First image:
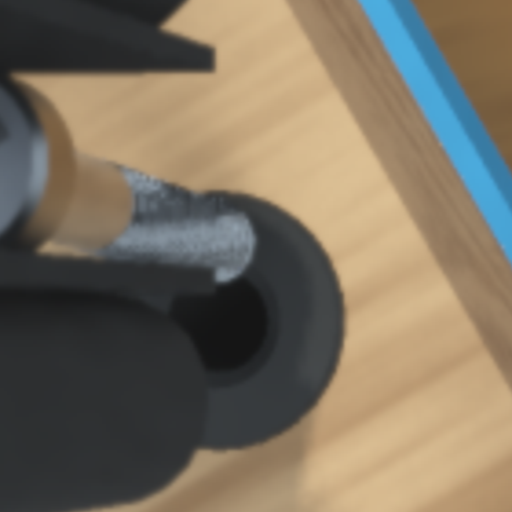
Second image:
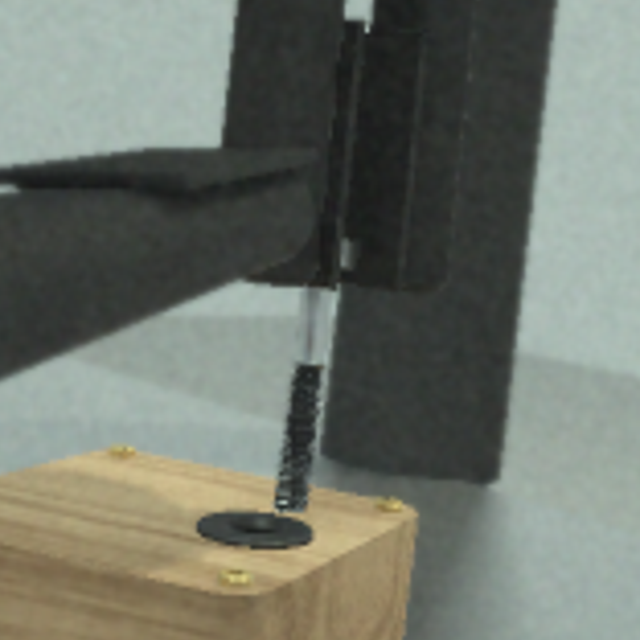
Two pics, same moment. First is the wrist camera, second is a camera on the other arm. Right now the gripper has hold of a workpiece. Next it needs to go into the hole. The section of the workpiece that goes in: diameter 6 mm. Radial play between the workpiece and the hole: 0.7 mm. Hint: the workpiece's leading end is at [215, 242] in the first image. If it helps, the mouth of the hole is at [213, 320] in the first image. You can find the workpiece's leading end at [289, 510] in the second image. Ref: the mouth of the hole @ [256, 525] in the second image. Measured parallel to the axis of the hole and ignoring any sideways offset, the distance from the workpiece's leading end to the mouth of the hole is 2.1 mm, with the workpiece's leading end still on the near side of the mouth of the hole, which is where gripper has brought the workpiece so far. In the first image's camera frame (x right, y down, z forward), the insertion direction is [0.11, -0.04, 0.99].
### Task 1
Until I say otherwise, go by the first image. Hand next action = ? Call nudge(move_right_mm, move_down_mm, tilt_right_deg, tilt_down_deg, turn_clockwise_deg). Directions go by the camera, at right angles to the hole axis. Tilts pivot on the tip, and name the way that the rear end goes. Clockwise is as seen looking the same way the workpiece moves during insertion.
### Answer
nudge(-0.7, 5.5, 5, 4, 0)
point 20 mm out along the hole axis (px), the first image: [135, 318]
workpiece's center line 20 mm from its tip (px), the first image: [109, 210]
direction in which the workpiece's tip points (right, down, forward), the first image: [0.20, 0.03, 0.98]
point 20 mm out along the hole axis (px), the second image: [272, 399]
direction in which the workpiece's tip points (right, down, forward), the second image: [-0.11, 0.98, -0.14]
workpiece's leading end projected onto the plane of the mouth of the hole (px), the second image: [287, 524]
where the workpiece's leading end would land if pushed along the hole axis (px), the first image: [222, 243]

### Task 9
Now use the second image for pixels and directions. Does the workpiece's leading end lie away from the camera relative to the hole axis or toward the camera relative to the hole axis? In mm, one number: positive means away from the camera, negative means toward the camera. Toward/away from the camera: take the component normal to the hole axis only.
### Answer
2.5
